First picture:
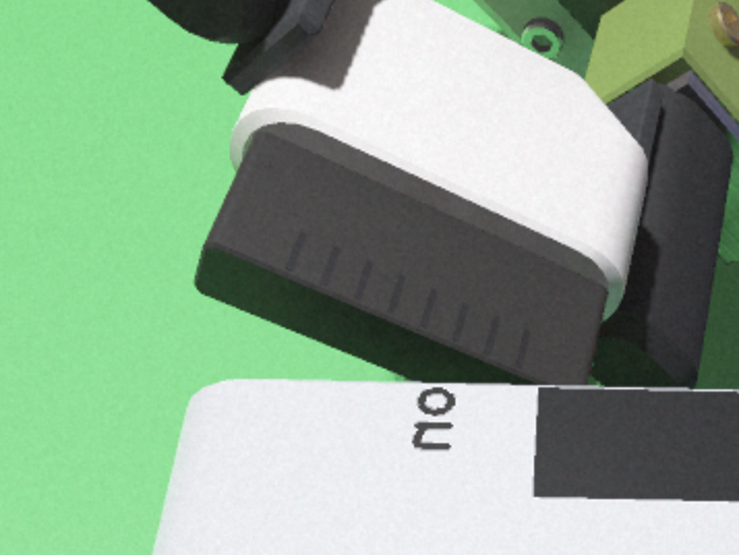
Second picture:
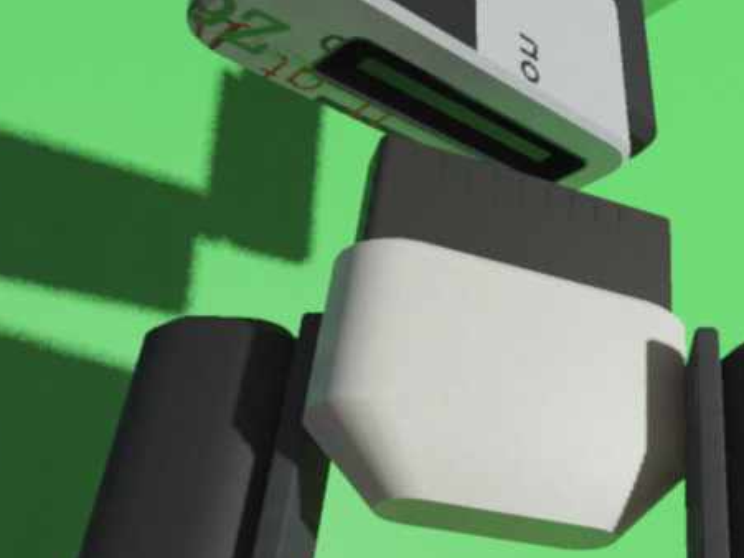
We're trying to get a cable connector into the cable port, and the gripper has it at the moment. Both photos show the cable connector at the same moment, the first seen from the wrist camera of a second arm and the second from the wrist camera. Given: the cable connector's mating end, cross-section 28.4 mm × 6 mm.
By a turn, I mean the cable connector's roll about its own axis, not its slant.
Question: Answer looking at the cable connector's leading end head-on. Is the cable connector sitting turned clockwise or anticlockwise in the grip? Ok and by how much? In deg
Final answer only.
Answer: anticlockwise, 23°

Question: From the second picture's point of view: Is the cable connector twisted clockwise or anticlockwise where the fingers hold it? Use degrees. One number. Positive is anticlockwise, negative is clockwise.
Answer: -23

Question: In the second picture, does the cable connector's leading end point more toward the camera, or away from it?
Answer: away

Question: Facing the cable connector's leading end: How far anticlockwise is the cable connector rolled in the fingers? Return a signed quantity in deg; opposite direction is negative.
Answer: 23
